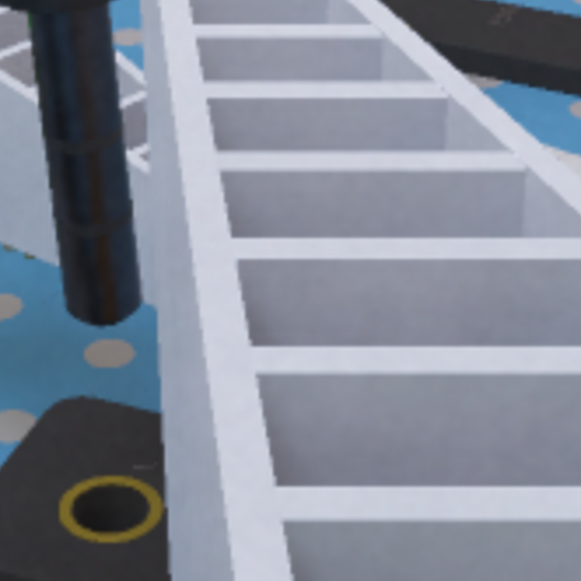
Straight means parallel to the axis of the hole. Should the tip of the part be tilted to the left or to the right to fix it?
The tip should be tilted to the left.
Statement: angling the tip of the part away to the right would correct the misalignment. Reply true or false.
false
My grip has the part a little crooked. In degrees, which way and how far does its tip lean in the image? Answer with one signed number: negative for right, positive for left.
-4°
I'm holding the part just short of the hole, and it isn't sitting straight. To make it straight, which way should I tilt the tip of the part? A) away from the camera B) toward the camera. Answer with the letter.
B
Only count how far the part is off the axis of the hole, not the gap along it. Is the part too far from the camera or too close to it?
Too far from the camera, by 1.6 mm.
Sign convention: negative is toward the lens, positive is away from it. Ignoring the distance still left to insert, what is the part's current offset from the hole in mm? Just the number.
1.6
